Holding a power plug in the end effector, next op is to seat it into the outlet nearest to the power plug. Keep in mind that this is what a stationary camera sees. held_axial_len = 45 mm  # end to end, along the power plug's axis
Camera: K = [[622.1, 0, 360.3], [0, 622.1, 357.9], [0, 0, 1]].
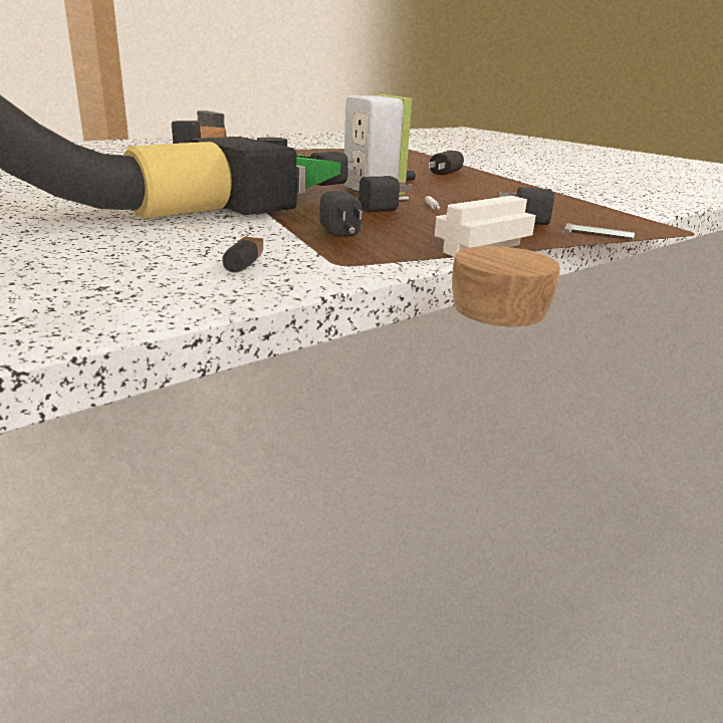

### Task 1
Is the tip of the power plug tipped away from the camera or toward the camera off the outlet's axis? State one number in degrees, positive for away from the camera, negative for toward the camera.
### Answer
11
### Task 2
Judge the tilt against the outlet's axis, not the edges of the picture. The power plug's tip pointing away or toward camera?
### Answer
away
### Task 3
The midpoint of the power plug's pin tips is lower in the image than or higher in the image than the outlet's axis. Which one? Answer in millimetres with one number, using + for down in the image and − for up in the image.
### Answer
-0.3
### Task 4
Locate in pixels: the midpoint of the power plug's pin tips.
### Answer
(352, 166)
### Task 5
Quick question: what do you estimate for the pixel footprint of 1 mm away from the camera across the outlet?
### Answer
0.5
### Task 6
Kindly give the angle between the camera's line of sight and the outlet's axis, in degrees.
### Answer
60°
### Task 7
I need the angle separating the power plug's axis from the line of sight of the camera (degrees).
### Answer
49°
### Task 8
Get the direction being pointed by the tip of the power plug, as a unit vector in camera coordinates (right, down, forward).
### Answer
[0.75, -0.26, 0.61]
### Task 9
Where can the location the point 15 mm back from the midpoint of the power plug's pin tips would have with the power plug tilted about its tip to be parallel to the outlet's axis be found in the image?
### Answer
(339, 166)
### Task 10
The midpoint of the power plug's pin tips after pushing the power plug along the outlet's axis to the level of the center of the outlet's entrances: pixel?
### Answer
(359, 165)
